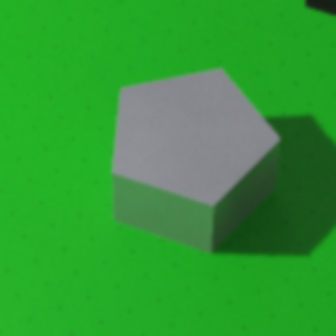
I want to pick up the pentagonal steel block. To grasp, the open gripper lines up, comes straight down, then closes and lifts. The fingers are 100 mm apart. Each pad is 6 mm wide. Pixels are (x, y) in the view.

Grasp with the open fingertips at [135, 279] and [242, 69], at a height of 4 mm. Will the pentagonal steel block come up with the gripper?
Yes.
